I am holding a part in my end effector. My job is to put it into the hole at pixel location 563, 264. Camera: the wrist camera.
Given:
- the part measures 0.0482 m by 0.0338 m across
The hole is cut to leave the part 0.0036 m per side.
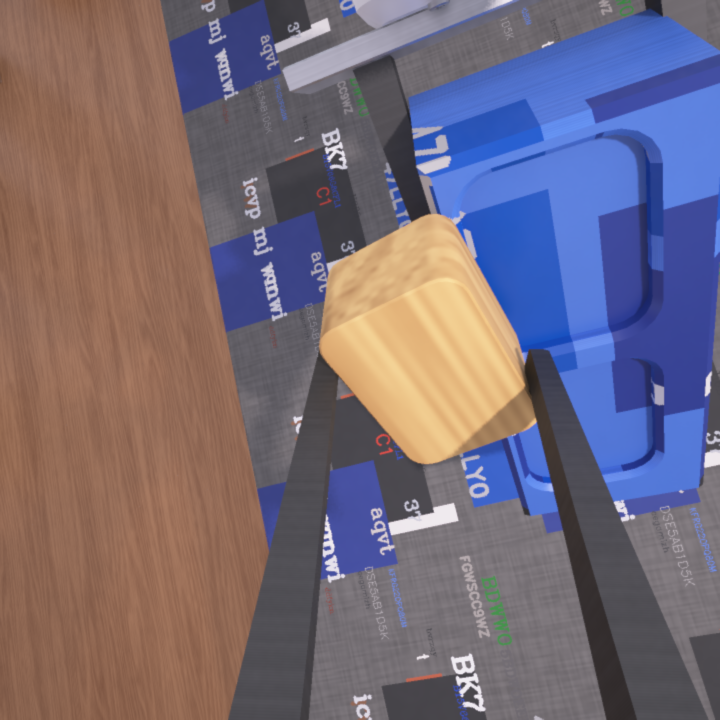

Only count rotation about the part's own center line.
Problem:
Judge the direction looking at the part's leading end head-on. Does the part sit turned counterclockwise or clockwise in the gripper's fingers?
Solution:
clockwise
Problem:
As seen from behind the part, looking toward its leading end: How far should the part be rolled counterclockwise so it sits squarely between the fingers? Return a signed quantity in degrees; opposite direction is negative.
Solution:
-31
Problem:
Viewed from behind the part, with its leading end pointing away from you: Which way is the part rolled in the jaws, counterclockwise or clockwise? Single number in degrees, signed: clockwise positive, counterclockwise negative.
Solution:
-31
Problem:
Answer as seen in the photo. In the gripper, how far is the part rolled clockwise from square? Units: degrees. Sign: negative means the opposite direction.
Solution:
-31
